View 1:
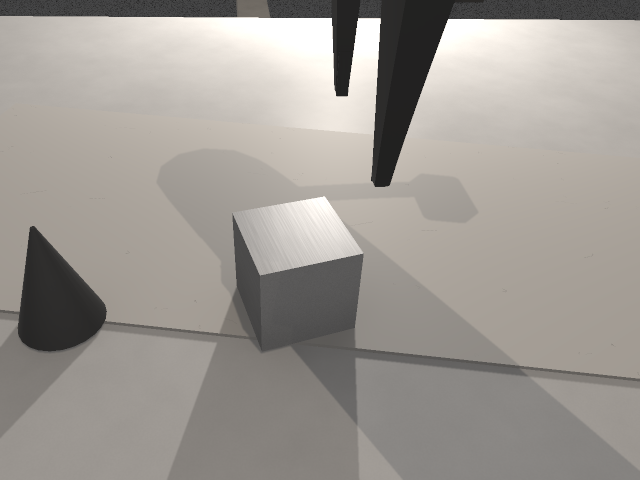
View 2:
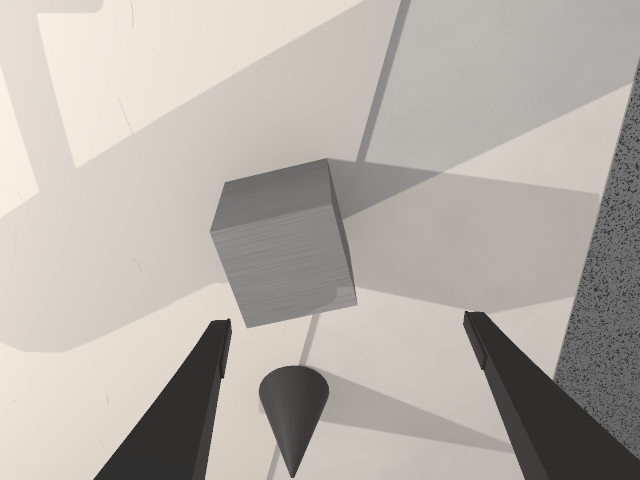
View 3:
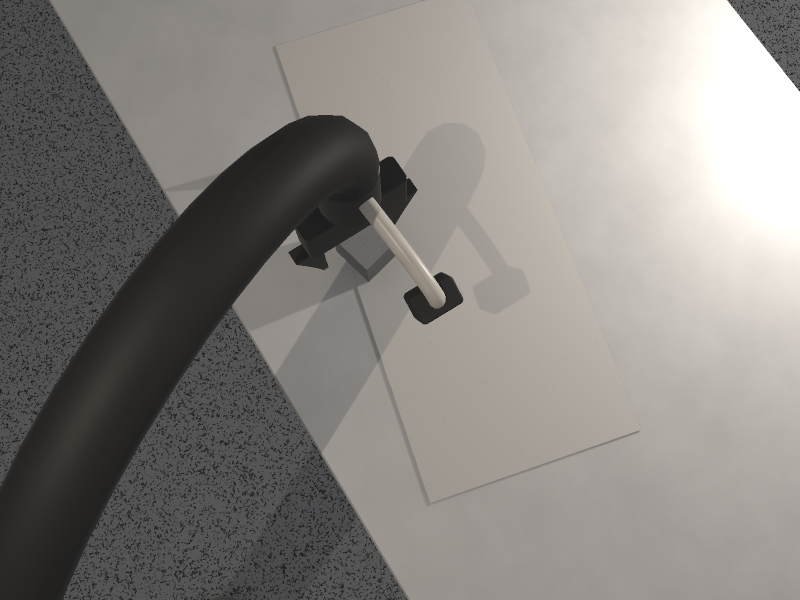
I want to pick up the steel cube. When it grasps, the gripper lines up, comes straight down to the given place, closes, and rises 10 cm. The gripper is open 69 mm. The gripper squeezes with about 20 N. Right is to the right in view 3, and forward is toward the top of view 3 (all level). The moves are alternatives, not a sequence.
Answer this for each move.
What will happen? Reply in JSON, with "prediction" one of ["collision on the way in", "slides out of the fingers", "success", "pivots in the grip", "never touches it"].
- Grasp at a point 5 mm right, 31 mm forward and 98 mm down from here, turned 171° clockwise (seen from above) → {"prediction": "success"}
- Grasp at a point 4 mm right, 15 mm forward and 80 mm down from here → {"prediction": "collision on the way in"}
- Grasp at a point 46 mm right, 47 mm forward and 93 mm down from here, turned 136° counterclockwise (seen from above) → {"prediction": "collision on the way in"}
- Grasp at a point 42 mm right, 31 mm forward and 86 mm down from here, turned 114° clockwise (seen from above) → {"prediction": "slides out of the fingers"}
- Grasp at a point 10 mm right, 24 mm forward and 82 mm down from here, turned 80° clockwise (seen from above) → {"prediction": "success"}
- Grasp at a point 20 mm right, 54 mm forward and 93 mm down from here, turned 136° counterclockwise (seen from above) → {"prediction": "slides out of the fingers"}
